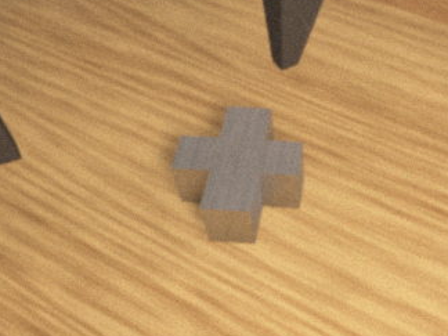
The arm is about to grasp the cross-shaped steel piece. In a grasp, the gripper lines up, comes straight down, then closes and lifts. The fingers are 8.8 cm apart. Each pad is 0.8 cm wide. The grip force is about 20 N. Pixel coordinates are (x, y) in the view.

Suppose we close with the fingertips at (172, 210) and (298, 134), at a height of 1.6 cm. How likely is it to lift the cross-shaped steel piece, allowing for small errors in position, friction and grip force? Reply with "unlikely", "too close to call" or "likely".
likely
